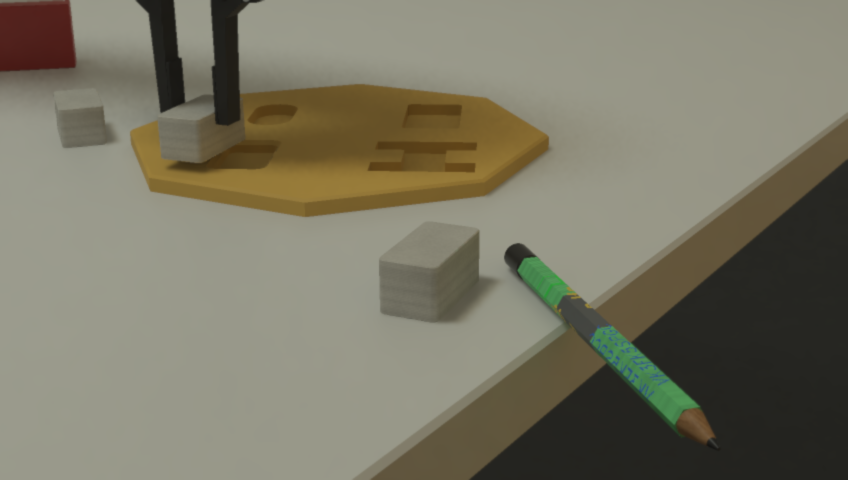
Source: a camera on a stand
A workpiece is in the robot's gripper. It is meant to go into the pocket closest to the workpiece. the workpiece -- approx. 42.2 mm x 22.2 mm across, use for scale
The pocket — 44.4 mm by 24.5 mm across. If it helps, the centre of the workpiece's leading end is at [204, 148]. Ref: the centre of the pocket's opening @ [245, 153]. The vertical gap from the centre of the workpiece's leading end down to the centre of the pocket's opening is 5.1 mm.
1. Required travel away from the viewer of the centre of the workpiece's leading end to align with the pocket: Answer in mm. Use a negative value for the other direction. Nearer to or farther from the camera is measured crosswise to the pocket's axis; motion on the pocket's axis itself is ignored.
+5.0
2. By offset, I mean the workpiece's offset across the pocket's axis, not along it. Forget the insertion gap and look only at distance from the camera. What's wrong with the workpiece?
Too close to the camera.
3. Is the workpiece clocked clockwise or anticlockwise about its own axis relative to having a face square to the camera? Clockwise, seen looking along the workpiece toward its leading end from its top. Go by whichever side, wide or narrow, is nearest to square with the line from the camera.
Clockwise
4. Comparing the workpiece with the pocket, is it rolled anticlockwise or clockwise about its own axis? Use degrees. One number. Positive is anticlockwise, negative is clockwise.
-18
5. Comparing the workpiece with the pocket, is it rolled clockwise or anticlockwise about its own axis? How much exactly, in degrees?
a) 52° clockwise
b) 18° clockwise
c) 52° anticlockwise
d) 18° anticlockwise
b
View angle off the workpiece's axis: 74°
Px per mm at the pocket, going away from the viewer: 0.6
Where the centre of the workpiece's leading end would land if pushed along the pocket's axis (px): [205, 159]
